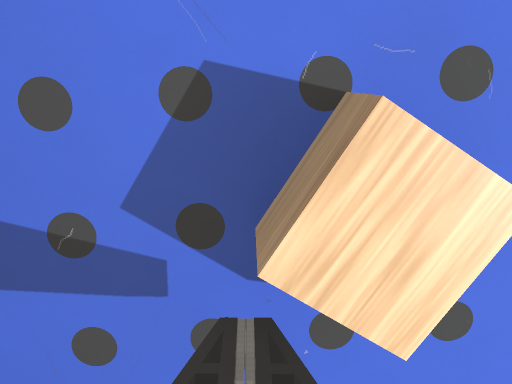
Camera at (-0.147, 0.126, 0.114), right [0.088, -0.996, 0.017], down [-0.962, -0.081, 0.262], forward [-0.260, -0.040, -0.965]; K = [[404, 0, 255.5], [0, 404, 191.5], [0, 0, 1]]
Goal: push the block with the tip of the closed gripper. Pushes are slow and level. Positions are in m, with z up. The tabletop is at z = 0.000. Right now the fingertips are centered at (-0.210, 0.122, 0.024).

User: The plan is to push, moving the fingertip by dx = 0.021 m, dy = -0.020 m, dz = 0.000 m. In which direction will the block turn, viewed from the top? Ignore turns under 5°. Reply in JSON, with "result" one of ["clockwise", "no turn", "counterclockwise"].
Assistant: {"result": "no turn"}
